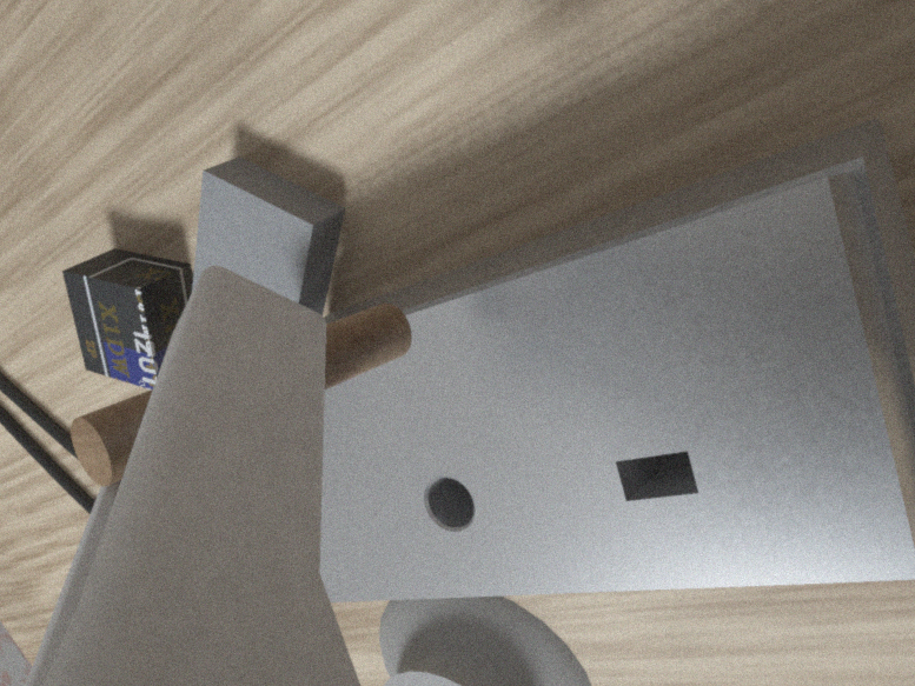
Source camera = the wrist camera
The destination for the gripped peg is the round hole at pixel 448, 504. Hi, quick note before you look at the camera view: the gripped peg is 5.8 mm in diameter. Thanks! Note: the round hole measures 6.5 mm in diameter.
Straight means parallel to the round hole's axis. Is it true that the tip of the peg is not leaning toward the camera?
No
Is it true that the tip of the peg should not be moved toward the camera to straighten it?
Yes
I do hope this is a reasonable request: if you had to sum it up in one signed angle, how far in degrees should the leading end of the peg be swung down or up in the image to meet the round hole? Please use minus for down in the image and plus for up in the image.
-2°
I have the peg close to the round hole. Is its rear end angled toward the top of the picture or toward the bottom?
Bottom
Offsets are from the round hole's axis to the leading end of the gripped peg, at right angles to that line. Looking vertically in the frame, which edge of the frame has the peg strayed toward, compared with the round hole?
The top edge
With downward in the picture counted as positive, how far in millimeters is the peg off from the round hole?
-20.4 mm
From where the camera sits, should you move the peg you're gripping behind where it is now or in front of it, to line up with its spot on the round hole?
Behind
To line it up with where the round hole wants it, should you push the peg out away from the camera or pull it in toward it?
Push out
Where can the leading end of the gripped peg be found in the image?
[390, 330]
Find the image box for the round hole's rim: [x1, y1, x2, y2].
[426, 478, 472, 529]
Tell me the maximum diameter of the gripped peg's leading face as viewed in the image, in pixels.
56
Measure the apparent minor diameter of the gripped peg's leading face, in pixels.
39
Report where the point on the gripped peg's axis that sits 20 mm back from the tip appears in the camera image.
[239, 391]
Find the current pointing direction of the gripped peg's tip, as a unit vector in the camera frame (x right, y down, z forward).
[0.70, -0.36, 0.61]
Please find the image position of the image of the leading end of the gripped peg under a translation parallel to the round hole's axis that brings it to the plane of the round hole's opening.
[445, 313]
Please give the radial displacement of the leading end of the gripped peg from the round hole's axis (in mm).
23.3
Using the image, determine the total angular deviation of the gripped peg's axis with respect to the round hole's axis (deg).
10
